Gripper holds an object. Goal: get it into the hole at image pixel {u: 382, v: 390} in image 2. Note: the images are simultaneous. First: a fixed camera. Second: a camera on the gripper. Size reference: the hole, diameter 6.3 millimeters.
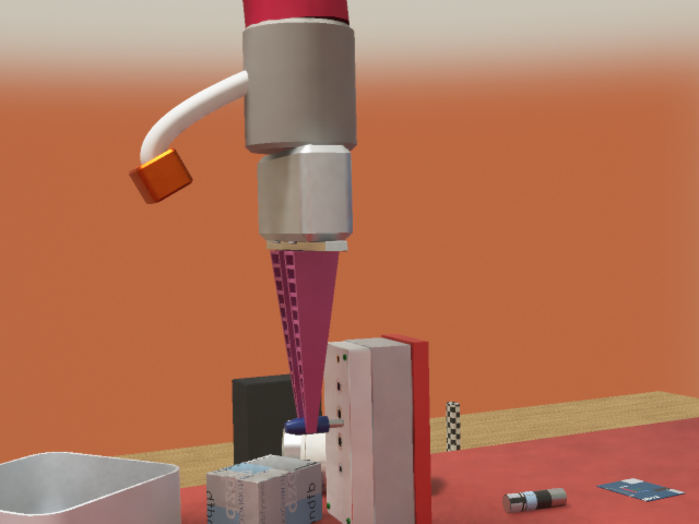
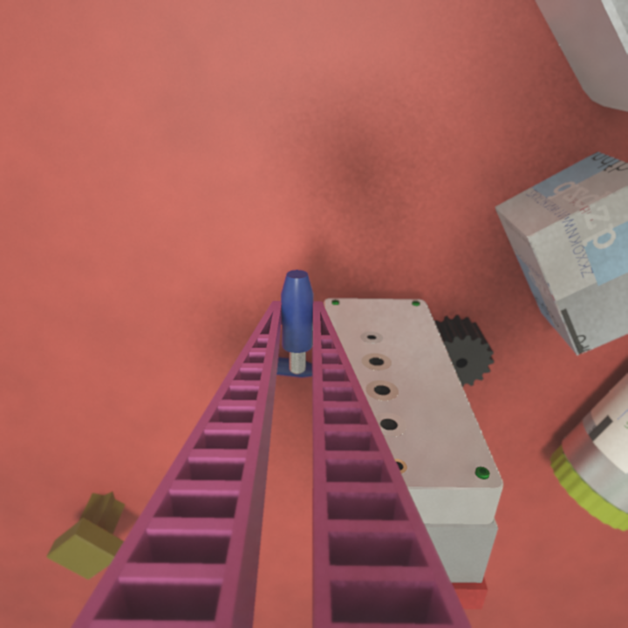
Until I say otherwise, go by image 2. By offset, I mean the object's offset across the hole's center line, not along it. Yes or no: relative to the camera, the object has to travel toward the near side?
No
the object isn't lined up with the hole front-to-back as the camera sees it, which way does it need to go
back, away from the camera
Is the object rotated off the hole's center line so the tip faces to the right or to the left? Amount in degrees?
0°
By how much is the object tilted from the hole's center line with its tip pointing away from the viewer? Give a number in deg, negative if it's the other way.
0
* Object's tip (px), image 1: (343, 422)
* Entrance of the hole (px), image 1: (339, 414)
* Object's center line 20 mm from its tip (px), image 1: (313, 425)
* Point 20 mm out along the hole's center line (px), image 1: (310, 416)
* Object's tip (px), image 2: (297, 370)
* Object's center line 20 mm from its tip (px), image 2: (297, 322)
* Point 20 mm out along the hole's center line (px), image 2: (386, 344)
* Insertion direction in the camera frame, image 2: [-0.01, 0.87, 0.49]
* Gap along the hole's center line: 8.7 mm
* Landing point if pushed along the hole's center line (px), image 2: (297, 390)
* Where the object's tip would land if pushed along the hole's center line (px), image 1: (356, 421)
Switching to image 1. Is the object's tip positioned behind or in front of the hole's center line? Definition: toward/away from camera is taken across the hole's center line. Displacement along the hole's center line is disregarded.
In front
